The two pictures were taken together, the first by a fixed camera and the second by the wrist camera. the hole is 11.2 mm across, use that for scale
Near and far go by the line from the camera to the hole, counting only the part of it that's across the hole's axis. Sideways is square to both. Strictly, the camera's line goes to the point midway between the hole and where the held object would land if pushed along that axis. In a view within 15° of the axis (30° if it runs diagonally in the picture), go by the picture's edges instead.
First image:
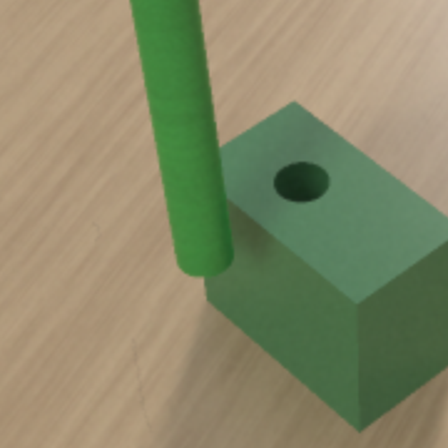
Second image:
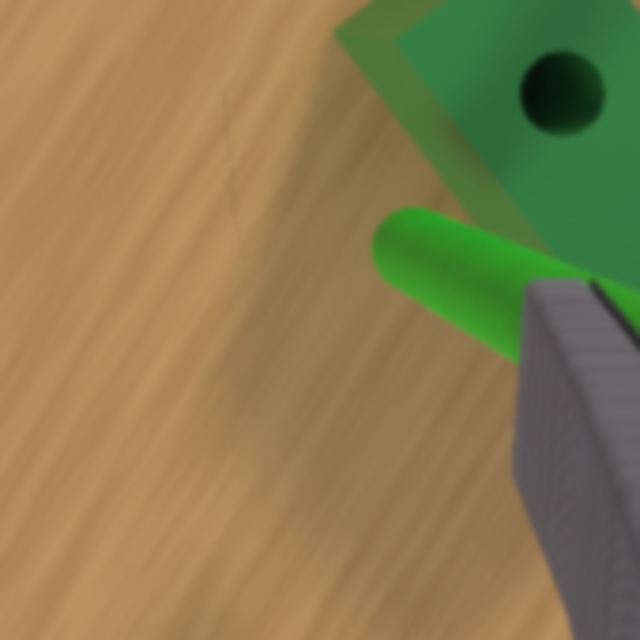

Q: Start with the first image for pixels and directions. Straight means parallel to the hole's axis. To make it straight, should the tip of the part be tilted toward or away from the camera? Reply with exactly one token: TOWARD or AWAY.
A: AWAY

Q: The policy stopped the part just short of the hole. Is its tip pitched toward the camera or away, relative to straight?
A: Its tip is pitched toward the camera.

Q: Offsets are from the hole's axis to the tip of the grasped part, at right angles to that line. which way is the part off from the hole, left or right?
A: left

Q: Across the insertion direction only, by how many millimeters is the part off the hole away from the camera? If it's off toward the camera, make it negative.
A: -19.9 mm

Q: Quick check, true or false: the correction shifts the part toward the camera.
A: False

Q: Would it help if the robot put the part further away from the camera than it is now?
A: Yes
